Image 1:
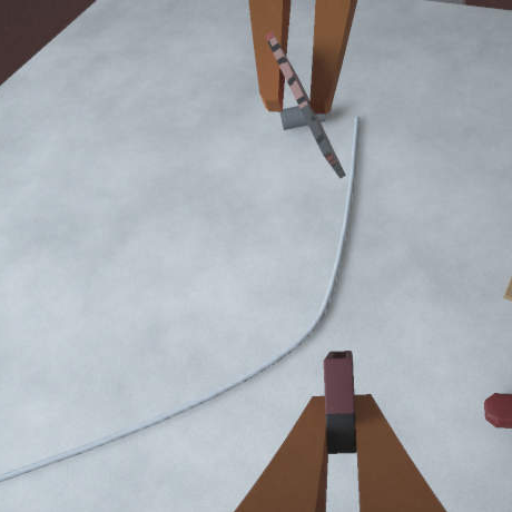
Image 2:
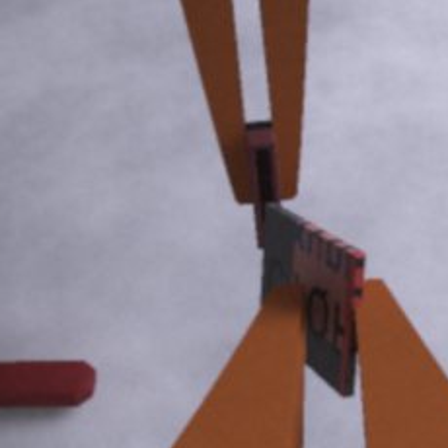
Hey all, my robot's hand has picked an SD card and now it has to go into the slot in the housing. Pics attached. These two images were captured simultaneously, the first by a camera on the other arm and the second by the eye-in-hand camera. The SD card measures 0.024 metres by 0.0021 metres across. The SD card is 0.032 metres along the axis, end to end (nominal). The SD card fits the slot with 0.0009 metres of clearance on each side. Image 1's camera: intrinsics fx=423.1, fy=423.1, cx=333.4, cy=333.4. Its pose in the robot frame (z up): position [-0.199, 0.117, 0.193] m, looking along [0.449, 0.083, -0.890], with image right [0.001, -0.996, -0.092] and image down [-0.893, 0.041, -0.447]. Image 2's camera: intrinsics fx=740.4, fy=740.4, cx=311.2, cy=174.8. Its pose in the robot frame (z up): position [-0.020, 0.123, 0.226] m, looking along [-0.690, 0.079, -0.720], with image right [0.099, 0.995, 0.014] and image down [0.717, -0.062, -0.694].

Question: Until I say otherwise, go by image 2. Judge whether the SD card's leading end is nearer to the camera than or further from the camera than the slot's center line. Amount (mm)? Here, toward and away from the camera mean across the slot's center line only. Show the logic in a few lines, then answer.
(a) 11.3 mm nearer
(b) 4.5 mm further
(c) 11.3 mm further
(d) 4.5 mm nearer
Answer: Image 2: leading end at (266, 263), slot at (266, 197)
Image 1: leading end at (335, 166), slot at (339, 354)
Let g be the gap along the axis, d the offset away from image 2's camera, and s the offset to the right in image 2
s ≈ -1.4 mm
In image 2 it looks 12.6 mm out along the axis: 0.33 g + 0.94 d + 0.01 s = 12.6
In image 1 it looks 50.7 mm out along the axis: 1.0 g + 0.07 d = 50.7
Solving: g = 51.0 mm, d = -4.5 mm
Answer: d
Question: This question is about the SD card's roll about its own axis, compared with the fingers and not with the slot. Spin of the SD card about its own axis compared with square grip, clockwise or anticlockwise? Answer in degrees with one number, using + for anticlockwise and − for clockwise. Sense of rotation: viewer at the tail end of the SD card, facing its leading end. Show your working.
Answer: Across its leading end, its midline runs from (263, 321) to (269, 202)
Square in the fingers, that would run from (272, 318) to (260, 204)
So it's rolled about 9° clockwise
Answer: -9
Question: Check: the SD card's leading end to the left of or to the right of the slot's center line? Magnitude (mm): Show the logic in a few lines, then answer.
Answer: Leading end at (266, 263), slot at (266, 197)
Gap along the axis ≈ 51.2 mm
Pushed straight in, it lands at (259, 180)
Its miss has a component of 5.3 px to the left
Scale that way ≈ 3.86 px/mm
Offset = 5.3 / 3.86 = 1.4 mm
Answer: left, 1.4 mm
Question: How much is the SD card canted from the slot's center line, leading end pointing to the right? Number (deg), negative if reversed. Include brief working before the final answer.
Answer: Leading end at (266, 263)
30 mm back along its center line: (348, 322)
If it were straight, that would be at (273, 343)
The difference has a component of 77.1 px to the right
At about 6.38 px/mm, that's 77.1 / 6.38 = 12.1 mm
Its tail end leans asin(12.1 / 30) = 24° that way, so its leading end points to the left
Answer: -24
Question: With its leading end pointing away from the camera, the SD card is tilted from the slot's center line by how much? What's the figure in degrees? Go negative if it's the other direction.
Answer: 1
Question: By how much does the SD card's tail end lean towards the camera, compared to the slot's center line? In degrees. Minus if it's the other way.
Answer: 1
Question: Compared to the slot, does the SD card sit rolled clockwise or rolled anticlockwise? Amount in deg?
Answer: clockwise, 10°
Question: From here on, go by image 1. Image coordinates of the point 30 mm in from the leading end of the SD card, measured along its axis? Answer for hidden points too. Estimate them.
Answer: (286, 65)
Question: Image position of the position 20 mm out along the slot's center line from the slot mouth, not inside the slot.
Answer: (336, 284)
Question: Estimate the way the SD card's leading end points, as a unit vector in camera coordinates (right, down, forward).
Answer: [0.44, 0.90, 0.03]
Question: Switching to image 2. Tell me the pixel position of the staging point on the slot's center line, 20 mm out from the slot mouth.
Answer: (269, 225)
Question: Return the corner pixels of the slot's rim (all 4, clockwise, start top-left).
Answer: (253, 150), (269, 149), (278, 241), (263, 243)
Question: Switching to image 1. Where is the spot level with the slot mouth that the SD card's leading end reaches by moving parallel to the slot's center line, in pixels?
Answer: (343, 355)
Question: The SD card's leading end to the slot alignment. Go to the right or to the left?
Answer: left
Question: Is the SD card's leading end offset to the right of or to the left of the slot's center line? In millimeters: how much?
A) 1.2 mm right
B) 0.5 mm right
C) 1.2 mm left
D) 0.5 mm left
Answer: A
